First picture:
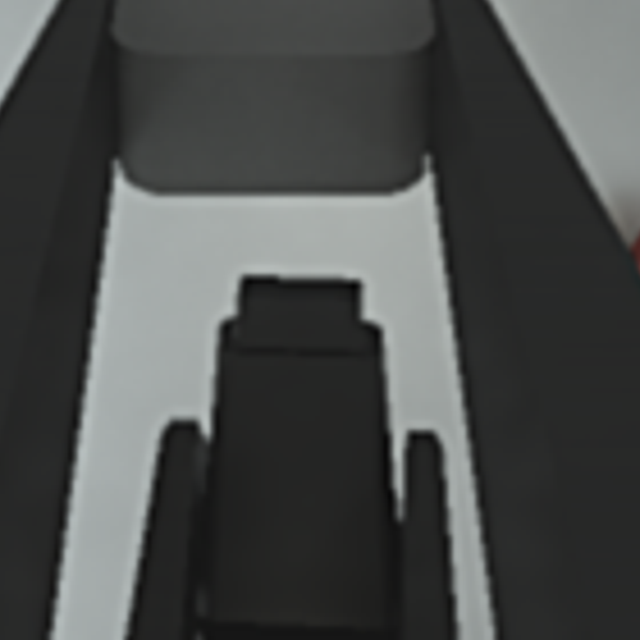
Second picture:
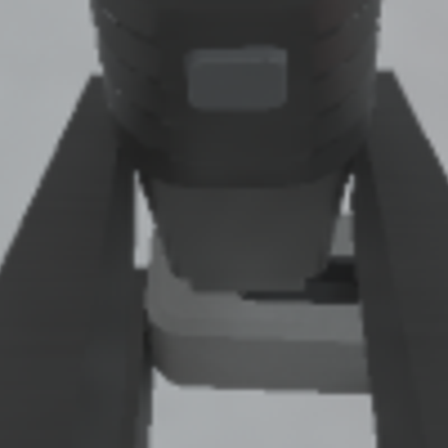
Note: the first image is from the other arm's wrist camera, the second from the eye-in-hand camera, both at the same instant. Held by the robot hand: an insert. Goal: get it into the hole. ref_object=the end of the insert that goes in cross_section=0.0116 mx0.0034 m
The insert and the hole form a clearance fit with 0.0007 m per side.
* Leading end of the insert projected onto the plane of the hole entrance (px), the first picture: [301, 196]
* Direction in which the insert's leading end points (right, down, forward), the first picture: [-0.01, -0.89, -0.45]
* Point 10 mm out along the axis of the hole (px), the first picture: [244, 247]
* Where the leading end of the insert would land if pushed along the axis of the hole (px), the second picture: [249, 319]

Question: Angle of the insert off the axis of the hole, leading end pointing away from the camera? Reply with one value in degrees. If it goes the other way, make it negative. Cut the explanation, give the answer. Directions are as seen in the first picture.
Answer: +2

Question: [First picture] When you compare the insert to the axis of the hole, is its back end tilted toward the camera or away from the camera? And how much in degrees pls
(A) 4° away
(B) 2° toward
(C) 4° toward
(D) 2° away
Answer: B
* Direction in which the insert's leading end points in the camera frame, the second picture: [0.03, 0.54, 0.84]
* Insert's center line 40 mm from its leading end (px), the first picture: [300, 601]
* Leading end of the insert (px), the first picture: [300, 287]

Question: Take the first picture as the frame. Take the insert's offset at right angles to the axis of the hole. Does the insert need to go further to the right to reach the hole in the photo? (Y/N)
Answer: N

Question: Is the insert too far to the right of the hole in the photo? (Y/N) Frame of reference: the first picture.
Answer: Y

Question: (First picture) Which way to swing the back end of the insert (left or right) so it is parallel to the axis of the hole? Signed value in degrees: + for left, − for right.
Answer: 0

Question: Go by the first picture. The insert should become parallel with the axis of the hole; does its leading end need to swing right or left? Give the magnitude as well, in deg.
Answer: 0°

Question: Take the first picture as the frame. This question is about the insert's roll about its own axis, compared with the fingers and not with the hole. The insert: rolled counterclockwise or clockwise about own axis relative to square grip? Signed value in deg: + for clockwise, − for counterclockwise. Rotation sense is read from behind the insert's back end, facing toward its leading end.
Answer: 0
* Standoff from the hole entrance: 10.4 mm
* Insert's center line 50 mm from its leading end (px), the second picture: [237, 14]

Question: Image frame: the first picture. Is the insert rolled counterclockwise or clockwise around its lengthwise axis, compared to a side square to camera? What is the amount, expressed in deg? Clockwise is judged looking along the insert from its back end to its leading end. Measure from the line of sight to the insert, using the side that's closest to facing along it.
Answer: Counterclockwise, 3°
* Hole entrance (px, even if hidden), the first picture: [243, 161]
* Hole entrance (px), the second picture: [300, 277]
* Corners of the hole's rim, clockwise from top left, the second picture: [240, 255], [361, 259], [361, 301], [238, 296]
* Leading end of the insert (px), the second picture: [248, 277]

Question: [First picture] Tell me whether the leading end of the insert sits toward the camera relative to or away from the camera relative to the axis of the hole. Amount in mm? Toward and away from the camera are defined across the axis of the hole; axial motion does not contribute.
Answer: Toward, 5.0 mm

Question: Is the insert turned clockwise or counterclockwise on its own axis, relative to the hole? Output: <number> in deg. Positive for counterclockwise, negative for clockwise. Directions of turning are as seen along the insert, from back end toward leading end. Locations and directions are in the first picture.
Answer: +4
